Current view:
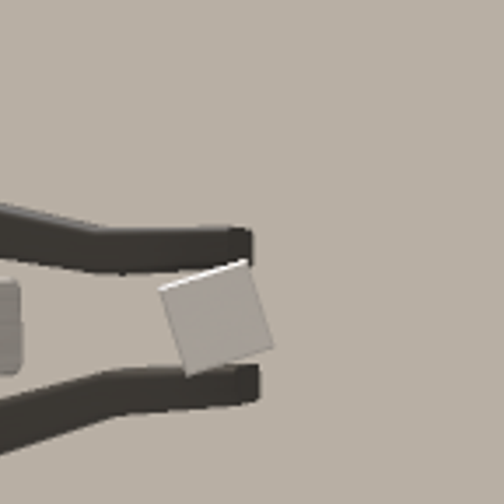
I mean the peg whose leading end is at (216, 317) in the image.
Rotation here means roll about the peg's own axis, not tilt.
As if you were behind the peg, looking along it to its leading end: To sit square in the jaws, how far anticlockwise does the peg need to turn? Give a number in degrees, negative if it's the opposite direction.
+15
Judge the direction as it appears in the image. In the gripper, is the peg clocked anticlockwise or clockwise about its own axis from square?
anticlockwise
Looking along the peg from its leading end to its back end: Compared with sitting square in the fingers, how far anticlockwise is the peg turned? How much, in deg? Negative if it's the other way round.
+15
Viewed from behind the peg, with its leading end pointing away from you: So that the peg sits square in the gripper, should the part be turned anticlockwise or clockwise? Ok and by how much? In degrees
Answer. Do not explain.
anticlockwise, 15 deg
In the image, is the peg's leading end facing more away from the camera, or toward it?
toward
